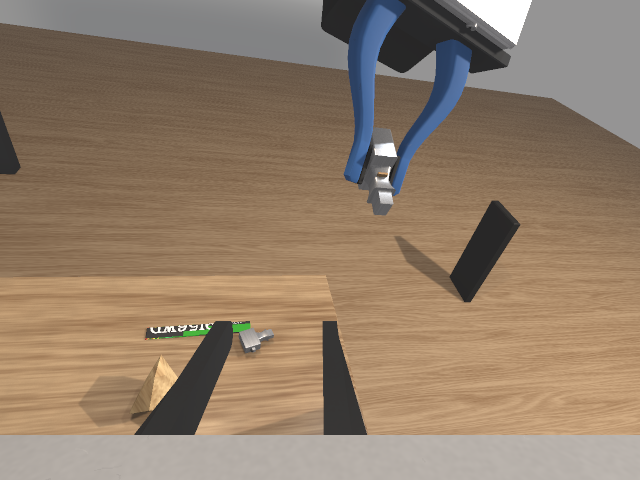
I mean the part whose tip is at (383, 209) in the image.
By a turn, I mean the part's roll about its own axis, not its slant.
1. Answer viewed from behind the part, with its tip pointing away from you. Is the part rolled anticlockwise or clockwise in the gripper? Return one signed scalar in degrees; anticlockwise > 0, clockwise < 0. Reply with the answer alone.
-19
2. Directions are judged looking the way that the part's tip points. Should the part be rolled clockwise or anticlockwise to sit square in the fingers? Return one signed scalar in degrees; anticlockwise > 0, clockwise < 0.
19
